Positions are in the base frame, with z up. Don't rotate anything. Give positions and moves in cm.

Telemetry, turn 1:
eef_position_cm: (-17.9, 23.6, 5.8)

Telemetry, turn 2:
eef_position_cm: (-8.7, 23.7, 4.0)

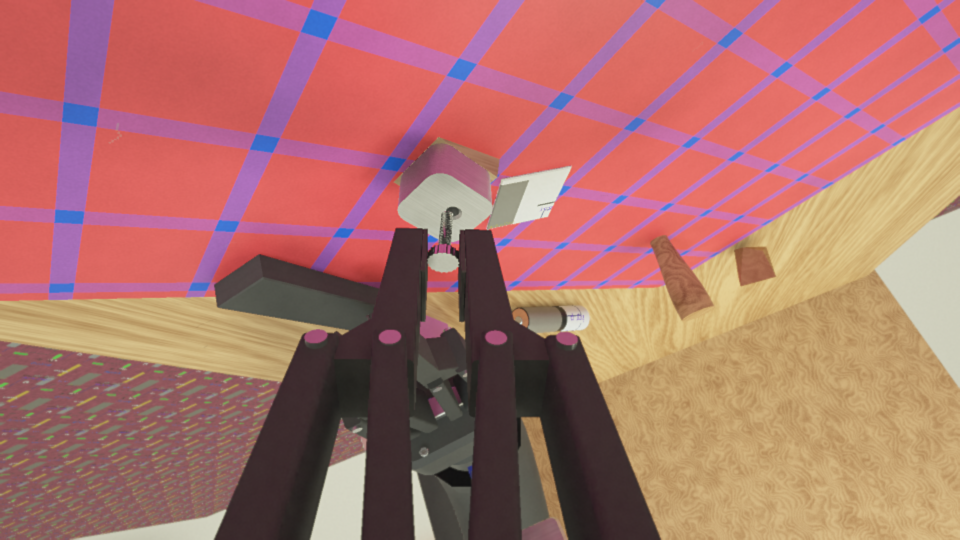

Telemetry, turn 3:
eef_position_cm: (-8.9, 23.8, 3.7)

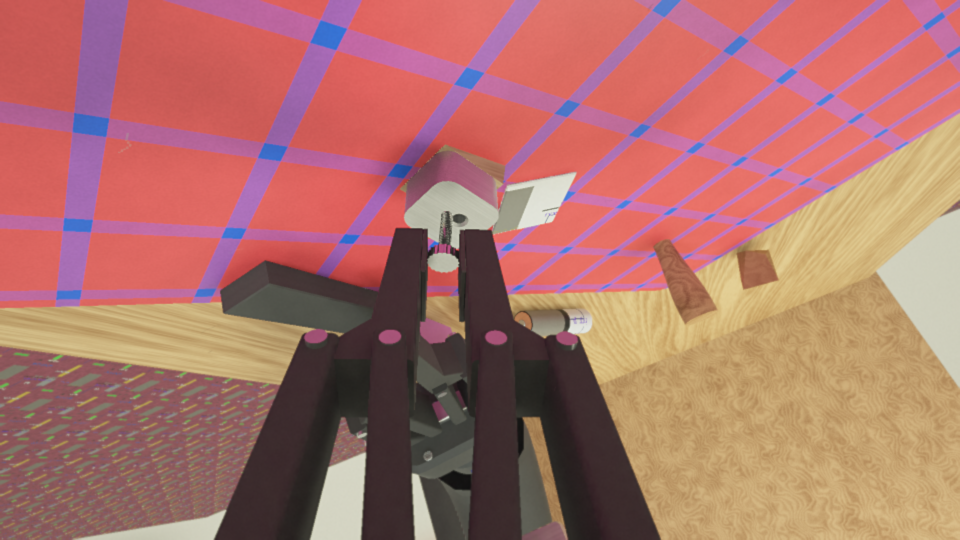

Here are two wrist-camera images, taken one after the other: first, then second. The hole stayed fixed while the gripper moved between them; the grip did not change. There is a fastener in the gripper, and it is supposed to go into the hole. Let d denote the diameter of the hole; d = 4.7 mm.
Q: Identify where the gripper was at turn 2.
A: (-8.7, 23.7, 4.0)

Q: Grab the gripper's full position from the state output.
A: (-8.9, 23.8, 3.7)
